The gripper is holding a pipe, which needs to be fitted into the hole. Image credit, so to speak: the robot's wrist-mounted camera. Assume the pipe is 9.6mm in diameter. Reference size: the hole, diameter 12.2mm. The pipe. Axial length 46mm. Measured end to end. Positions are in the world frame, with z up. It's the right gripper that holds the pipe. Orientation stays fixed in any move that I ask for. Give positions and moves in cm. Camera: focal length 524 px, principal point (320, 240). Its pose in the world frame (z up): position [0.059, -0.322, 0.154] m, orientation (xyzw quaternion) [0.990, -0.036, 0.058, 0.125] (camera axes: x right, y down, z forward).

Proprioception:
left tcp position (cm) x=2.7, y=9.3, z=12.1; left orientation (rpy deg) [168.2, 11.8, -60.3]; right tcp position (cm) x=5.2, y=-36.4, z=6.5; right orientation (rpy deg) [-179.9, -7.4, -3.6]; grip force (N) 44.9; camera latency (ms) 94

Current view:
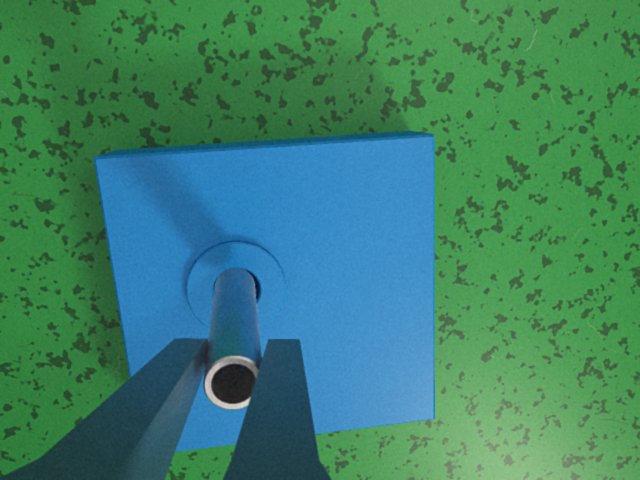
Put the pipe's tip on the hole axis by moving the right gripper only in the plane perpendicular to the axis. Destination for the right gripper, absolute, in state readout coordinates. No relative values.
x=5.2, y=-36.8, z=6.5
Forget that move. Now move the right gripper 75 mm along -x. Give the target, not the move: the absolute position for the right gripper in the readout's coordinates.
x=-2.3, y=-36.4, z=6.5
